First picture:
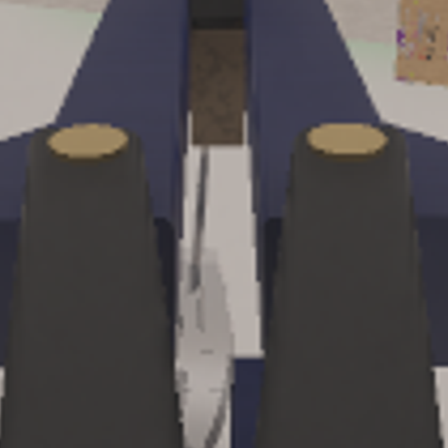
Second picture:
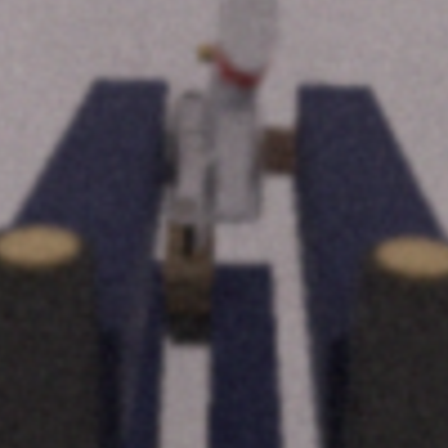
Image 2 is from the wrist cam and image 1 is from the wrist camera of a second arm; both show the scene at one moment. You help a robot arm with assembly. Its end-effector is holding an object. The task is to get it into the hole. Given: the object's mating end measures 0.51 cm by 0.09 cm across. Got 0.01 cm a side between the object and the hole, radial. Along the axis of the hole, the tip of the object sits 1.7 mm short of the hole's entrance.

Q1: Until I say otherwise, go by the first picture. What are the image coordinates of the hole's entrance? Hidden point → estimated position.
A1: (217, 133)
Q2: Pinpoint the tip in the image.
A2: (205, 150)
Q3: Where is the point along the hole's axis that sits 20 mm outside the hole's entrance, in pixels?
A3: (218, 322)
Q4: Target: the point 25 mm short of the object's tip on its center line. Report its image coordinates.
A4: (185, 397)
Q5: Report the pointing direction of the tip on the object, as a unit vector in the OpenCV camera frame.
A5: [0.08, -0.99, -0.11]
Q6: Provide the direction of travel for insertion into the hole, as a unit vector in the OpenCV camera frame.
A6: [0.00, -0.97, -0.23]
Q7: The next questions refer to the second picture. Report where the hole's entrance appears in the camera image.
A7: (188, 234)
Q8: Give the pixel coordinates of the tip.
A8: (199, 228)
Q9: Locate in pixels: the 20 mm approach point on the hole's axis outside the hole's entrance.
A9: (184, 146)
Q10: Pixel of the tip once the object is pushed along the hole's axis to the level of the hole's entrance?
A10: (200, 235)
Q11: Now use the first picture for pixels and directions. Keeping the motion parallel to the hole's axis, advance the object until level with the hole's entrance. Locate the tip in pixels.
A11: (204, 133)
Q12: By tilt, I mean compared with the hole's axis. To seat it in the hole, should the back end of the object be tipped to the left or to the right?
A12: right
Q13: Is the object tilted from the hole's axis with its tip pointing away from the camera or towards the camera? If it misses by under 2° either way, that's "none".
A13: away
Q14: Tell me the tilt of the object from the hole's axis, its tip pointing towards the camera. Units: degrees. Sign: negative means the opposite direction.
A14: -7.4
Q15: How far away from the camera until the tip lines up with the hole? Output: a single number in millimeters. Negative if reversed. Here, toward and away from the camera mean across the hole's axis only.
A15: +0.1
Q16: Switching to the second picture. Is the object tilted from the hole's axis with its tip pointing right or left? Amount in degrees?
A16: left, 4.4°
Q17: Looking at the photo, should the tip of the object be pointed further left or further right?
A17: It should be pointed further right.
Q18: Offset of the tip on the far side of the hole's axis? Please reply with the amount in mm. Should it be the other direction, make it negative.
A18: -0.2
